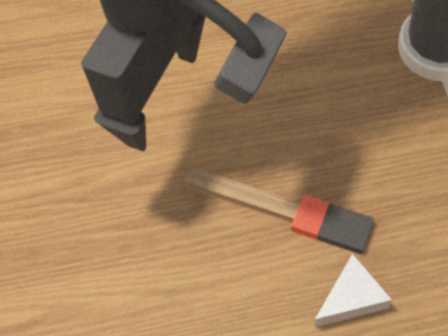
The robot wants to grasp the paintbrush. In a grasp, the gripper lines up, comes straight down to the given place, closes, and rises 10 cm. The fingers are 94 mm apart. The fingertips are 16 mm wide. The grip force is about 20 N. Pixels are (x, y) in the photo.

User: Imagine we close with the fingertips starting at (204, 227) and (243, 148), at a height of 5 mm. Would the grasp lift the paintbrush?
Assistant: Yes.
